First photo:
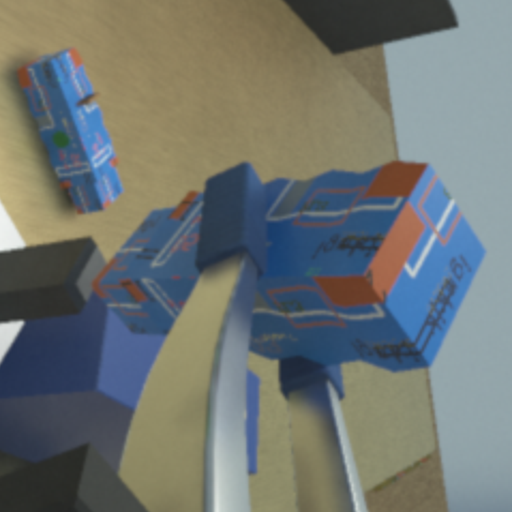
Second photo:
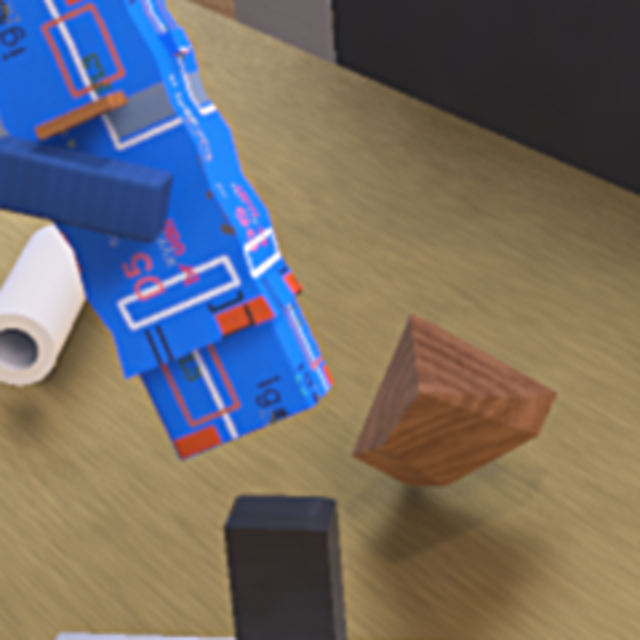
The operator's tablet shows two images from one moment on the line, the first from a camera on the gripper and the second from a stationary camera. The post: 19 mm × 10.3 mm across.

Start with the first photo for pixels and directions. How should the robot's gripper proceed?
Tilt the held component's back end 3 degrees up in the image and 28 degrees farther from the camera, pivoting on its leading end. Turn it 3 degrees clockwise, as seen from its back end. Move the held component 1.1 mm up in the image and 2.4 mm farther from the camera. Then push it straight on.
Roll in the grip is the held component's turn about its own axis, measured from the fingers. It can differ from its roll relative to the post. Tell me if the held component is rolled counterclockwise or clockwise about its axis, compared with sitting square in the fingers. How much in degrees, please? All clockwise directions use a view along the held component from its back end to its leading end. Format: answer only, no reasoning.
Counterclockwise, 2 degrees
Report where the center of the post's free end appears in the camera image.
[92, 273]
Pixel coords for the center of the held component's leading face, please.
[144, 270]
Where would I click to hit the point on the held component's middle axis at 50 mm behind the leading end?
[279, 266]
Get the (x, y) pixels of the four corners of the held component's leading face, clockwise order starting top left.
[154, 207], [194, 256], [134, 335], [88, 284]
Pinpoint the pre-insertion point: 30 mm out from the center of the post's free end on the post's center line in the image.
[195, 258]
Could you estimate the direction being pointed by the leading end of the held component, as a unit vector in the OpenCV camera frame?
[-0.65, 0.15, 0.74]
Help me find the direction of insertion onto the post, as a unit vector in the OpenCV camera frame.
[-0.92, 0.19, 0.35]
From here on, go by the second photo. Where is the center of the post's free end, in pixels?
[279, 504]
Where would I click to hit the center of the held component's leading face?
[258, 421]
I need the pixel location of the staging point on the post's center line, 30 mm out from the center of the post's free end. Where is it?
[266, 357]
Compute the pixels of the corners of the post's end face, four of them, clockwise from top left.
[242, 494], [323, 496], [317, 514], [235, 512]
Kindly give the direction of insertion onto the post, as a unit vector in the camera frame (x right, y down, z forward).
[0.02, 0.88, 0.47]
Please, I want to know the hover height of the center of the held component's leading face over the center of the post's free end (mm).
16.8 mm
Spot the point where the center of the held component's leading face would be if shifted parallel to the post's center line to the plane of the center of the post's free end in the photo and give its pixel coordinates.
[266, 502]
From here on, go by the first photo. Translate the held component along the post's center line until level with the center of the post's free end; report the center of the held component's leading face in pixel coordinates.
[87, 278]
